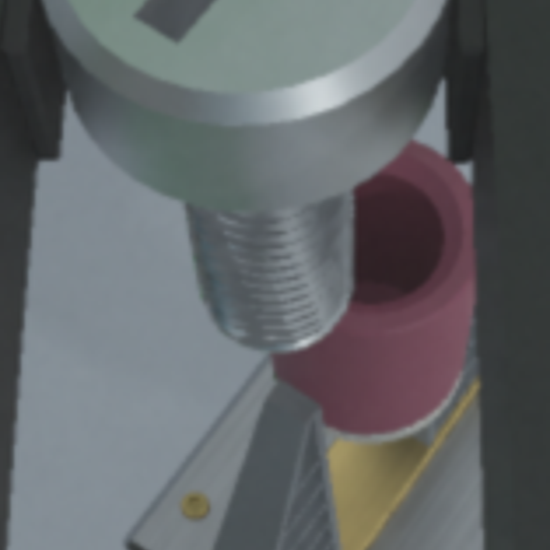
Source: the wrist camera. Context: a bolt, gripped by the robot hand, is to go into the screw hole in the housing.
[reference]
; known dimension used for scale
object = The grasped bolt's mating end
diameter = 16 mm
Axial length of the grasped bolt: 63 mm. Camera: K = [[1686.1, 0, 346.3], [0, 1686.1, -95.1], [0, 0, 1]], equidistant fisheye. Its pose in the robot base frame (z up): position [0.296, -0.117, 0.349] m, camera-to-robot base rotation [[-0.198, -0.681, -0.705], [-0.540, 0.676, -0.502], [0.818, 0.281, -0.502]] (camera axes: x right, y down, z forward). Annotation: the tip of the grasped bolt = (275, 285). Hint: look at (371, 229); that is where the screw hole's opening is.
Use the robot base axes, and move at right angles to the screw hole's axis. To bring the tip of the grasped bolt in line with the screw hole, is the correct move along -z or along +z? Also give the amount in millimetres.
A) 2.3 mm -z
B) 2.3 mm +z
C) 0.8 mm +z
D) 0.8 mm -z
B

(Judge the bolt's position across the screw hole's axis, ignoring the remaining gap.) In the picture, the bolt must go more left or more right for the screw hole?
More right

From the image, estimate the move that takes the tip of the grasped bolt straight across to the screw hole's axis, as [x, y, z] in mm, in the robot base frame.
[-0.6, -15.0, 2.3]

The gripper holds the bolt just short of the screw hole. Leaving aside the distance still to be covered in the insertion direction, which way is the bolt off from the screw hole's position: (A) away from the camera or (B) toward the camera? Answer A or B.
B

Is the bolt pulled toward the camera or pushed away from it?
pulled

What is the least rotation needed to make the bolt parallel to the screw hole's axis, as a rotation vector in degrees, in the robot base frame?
[0, 0, 0]

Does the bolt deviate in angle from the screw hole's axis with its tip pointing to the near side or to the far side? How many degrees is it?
0°

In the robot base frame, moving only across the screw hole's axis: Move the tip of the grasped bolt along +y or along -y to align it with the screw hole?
-y

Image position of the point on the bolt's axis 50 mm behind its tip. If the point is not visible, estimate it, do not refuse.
(252, 26)

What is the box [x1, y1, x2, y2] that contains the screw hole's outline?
[296, 163, 445, 297]

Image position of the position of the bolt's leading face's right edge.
(345, 283)

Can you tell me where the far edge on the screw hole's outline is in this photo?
(368, 163)

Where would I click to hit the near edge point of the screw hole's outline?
(373, 297)

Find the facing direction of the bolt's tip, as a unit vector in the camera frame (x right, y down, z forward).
[0.00, 0.60, 0.80]

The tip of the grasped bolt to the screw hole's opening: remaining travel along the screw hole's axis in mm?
10.1 mm

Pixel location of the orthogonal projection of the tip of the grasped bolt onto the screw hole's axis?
(372, 188)

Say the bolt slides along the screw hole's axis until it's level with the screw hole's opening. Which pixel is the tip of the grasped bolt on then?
(279, 322)
